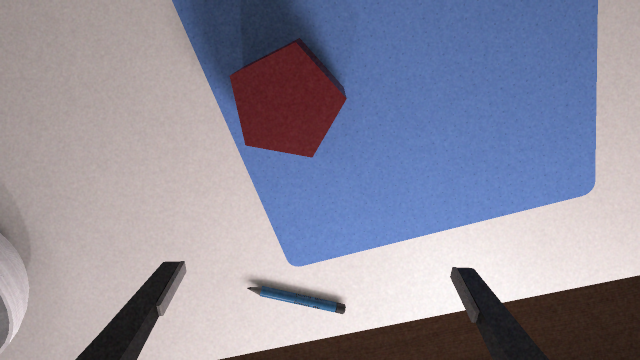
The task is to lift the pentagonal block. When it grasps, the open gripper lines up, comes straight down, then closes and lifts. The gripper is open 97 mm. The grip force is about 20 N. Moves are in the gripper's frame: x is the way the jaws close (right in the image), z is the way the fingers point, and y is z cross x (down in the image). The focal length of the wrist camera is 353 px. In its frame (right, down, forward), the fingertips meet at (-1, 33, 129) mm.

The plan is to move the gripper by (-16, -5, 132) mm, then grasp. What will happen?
It's held firmly, and lifts cleanly.
